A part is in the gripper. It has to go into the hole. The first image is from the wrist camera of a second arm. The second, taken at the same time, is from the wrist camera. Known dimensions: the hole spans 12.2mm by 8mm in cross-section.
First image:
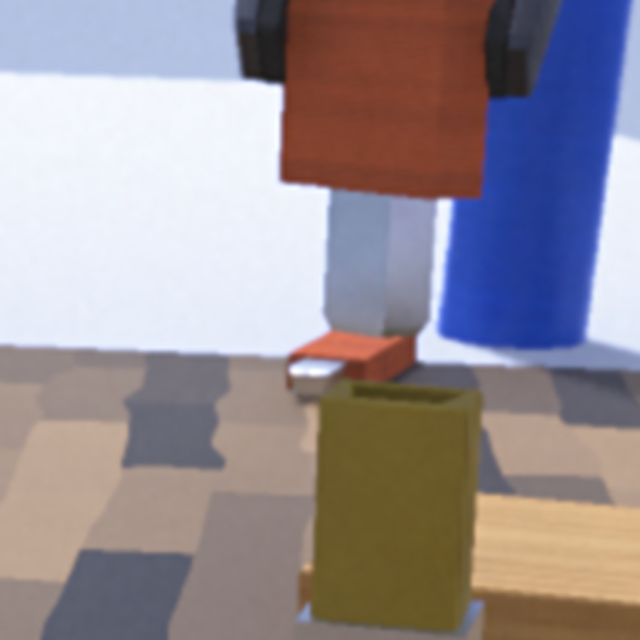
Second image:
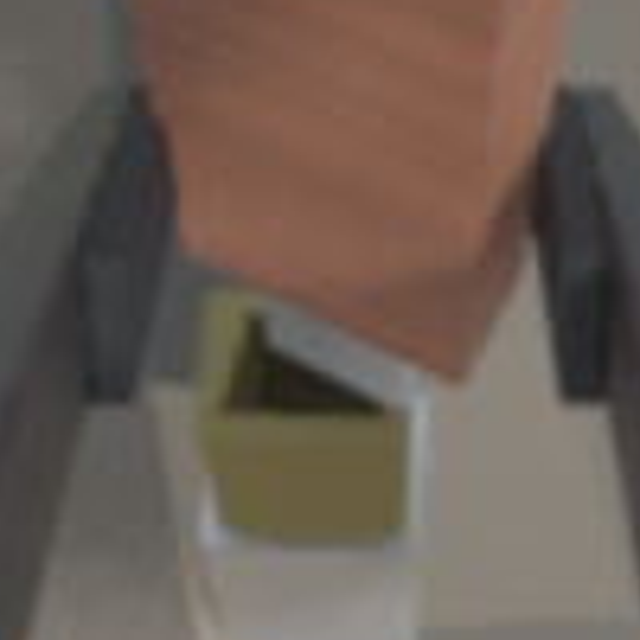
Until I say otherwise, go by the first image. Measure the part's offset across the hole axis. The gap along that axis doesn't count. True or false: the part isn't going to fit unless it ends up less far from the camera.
True

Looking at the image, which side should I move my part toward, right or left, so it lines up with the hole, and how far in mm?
Right, 4 mm

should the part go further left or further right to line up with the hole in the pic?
further right

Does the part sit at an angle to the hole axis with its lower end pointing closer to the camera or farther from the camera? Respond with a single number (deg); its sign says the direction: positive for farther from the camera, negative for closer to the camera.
-2

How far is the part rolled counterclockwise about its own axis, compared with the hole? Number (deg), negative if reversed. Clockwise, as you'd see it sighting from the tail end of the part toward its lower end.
-26
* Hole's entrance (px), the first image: (402, 393)
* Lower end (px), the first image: (370, 332)
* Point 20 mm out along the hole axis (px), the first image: (412, 203)
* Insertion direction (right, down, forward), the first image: [-0.05, 0.96, 0.29]
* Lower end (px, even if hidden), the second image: (357, 346)
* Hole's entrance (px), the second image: (306, 363)
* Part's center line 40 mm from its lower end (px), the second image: (349, 81)
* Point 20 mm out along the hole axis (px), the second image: (297, 249)
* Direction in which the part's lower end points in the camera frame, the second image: [0.00, 0.42, 0.91]
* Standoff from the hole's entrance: 6 mm
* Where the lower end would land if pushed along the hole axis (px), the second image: (358, 377)
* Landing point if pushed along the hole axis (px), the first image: (368, 388)
